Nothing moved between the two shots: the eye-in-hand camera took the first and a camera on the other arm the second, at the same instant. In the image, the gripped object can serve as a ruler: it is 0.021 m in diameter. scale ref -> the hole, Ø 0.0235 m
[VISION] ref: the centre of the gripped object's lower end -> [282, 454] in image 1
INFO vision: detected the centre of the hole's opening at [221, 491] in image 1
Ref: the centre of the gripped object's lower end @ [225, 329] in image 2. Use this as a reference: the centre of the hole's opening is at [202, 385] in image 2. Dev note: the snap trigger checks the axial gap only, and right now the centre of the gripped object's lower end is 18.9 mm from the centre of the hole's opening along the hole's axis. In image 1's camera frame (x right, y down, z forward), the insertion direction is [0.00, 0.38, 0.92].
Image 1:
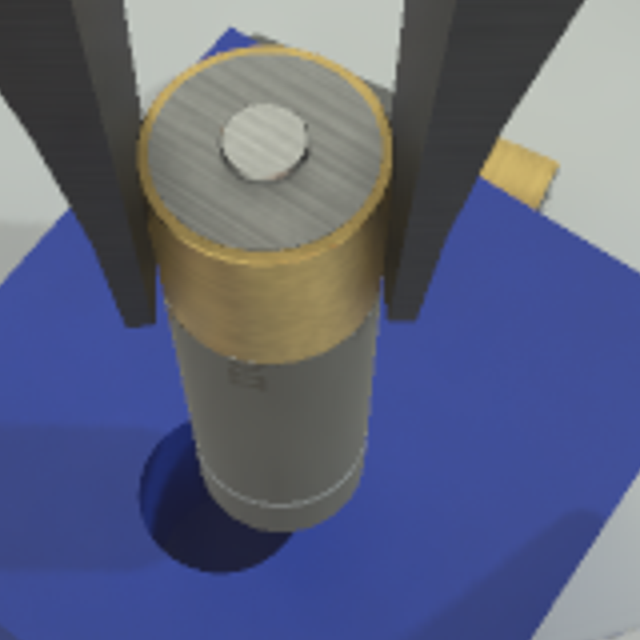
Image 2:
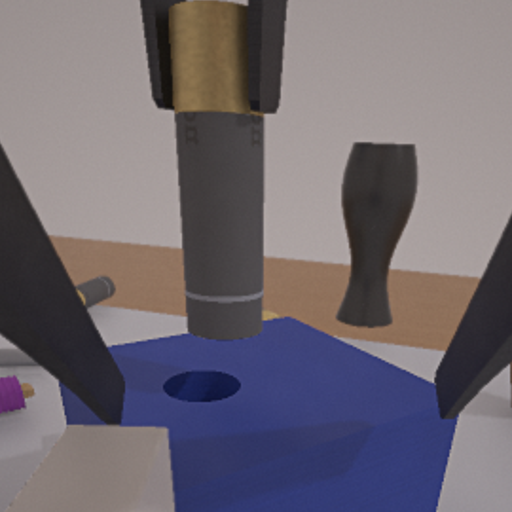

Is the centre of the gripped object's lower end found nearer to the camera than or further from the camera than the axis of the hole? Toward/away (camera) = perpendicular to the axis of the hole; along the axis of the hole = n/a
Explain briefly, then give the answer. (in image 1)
Image 1: leading end at [282, 454], hole at [221, 491]
Image 2: leading end at [225, 329], hole at [202, 385]
Let g be the gap along the axis, d the offset away from image 1's camera, and s the offset to the right in image 1
s ≈ 8.5 mm
In image 1 it looks 3.6 mm out along the axis: 0.3 g + 0.95 d - 0.07 s = 3.6
In image 2 it looks 15.2 mm out along the axis: 0.91 g + 0.37 d - 0.17 s = 15.2
Solving: g = 18.9 mm, d = -1.6 mm
Answer: nearer
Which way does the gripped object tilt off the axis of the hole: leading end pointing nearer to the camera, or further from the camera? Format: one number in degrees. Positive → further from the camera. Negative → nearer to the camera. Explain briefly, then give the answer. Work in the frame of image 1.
If it were straight, the gripped object would be seen about 19° from end-on
It's seen about 21° from end-on
Its top leans 21 - 19 = 2° further from the camera, so its leading end points nearer to the camera
Answer: -2
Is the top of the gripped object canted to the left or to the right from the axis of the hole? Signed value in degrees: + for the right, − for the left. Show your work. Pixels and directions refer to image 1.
Leading end at [282, 454]
50 mm back along its center line: [271, 267]
If it were straight, that would be at [282, 283]
The difference has a component of 9.2 px to the left
At about 10.65 px/mm, that's 9.2 / 10.65 = 0.9 mm
Its top leans asin(0.9 / 50) = 1° that way, so its leading end points to the right
Answer: -1
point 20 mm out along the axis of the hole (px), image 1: [215, 445]
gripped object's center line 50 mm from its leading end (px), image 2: [220, 121]
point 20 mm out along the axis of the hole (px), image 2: [199, 321]
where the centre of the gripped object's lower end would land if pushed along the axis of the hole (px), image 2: [226, 391]
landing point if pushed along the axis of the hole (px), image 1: [282, 497]
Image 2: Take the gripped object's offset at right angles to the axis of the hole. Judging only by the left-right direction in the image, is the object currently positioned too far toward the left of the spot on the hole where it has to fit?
No
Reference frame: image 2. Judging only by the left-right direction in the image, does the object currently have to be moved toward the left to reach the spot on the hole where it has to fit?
Yes
